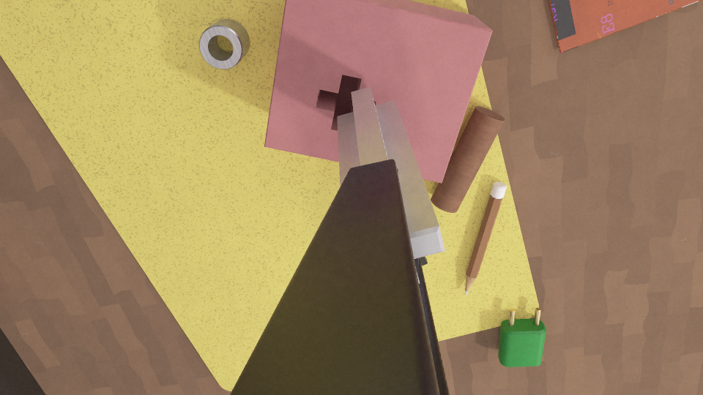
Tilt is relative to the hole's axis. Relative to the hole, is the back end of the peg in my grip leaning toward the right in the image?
Yes

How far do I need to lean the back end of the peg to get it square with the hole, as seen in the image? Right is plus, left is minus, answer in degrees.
-4°

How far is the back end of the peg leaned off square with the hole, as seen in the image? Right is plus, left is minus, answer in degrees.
4°

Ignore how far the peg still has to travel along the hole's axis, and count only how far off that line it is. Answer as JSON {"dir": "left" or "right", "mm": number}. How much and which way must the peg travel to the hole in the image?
{"dir": "left", "mm": 12}

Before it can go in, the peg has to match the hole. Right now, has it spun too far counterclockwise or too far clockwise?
counterclockwise

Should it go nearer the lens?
Yes
